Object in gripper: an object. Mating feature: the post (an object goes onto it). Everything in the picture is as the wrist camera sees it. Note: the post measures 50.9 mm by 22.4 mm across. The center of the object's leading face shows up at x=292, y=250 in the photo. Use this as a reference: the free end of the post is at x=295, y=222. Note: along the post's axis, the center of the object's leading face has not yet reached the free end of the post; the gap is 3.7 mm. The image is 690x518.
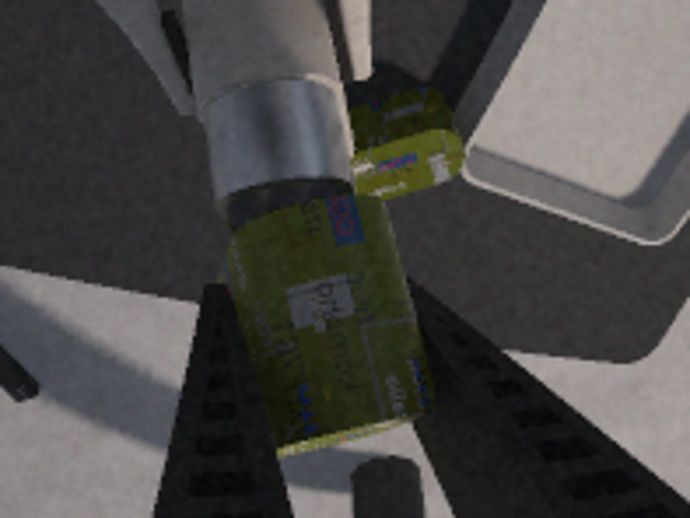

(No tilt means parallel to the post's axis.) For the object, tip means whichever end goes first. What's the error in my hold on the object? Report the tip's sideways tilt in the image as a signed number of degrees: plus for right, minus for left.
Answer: -5.4°
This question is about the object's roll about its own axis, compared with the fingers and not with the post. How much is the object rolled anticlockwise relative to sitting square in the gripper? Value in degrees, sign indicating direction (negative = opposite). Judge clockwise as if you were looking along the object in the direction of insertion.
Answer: 0.2
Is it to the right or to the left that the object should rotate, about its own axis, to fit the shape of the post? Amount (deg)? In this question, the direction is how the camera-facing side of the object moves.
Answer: 17.2 degrees left
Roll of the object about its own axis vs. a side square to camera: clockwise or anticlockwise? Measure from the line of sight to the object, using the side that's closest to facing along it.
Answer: Clockwise
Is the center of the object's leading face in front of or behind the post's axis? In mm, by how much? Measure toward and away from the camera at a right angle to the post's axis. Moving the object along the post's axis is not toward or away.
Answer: Hard to tell from this view: probably between 2.0 mm behind and 12.0 mm behind. A closer look or another angle would help.
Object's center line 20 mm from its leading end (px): x=317, y=357
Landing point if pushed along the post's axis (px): x=290, y=230
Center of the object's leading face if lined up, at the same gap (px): x=298, y=242
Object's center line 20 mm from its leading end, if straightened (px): x=307, y=359
